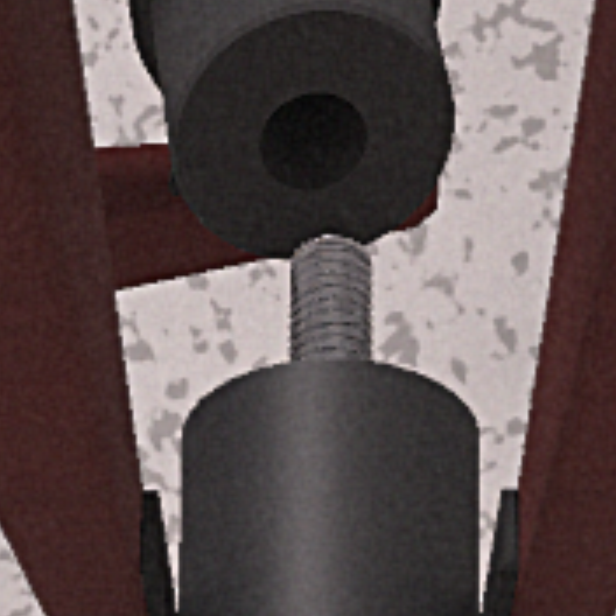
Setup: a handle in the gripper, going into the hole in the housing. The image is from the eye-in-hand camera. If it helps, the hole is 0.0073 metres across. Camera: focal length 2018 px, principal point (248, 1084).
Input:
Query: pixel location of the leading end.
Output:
(331, 260)

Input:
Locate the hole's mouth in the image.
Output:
(313, 142)

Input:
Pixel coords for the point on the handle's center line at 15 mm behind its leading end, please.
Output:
(330, 451)

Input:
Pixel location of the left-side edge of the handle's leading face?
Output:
(291, 263)

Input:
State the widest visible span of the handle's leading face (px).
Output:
81

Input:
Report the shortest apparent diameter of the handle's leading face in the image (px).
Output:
51

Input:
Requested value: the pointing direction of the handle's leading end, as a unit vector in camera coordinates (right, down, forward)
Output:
[0.02, -0.97, 0.22]

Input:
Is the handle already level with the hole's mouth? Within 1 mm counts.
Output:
Yes

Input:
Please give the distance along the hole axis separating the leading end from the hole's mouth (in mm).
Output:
0.9

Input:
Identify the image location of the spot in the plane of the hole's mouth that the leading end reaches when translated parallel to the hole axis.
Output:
(329, 251)

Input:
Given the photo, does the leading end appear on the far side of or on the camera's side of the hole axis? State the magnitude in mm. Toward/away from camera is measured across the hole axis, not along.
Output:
8.9 mm to the far side

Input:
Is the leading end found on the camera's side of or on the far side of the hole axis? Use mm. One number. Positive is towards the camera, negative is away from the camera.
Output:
-8.9

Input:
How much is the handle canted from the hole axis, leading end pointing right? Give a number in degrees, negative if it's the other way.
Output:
10

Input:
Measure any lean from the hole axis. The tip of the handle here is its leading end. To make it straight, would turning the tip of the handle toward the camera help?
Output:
No

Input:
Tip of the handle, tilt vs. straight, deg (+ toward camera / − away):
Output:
15°
